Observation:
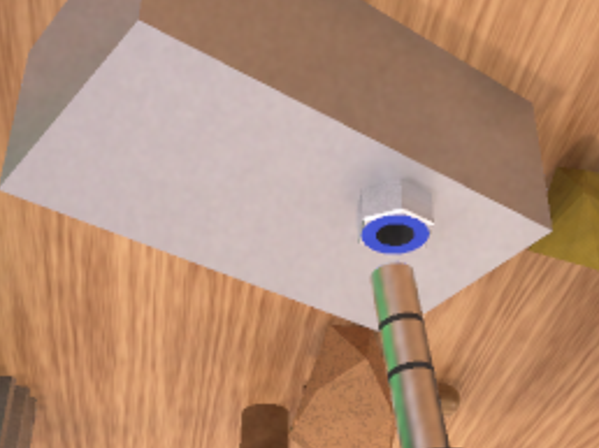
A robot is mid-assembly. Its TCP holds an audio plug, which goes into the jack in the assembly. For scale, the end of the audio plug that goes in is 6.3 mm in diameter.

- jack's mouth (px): (395, 234)
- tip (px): (390, 269)
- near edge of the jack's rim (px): (394, 223)
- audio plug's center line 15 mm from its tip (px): (408, 362)
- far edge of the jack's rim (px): (395, 245)
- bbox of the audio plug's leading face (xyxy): [375, 261, 406, 277]
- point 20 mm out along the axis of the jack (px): (400, 335)
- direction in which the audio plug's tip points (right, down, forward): [-0.19, -0.83, 0.52]
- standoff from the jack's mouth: 21.5 mm
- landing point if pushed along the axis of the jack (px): (385, 153)

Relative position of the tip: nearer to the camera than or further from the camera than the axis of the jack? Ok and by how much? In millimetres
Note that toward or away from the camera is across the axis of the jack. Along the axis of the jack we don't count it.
nearer, 21.7 mm

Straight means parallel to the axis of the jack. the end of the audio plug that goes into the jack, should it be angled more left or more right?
right

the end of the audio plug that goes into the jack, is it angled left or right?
left

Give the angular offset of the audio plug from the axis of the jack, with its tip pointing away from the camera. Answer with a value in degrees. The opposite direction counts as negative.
-2

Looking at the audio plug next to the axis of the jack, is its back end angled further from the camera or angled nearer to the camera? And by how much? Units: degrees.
further, 2°

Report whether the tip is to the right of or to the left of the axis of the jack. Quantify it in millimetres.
left, 1.0 mm
